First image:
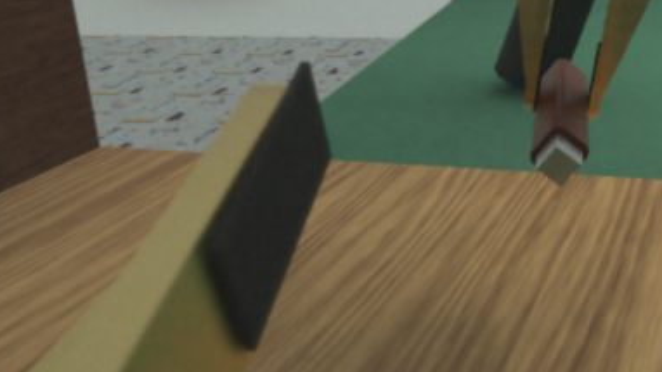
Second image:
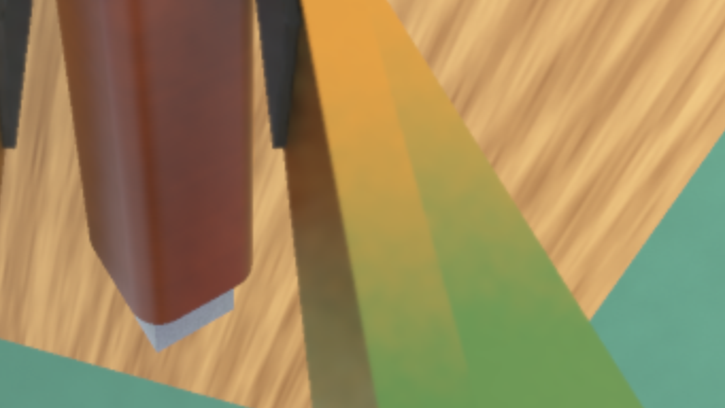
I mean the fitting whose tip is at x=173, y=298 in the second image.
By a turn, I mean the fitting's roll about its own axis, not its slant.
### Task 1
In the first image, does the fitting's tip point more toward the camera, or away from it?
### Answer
toward
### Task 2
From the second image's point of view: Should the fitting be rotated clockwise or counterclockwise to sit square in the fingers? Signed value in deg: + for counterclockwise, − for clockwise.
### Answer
-29.4
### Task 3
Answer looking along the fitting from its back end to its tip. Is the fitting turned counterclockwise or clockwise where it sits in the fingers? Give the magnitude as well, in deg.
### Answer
counterclockwise, 29.4°
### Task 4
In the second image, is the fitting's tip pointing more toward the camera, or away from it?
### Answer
away
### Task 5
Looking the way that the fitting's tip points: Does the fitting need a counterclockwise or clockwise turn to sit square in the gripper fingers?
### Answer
clockwise
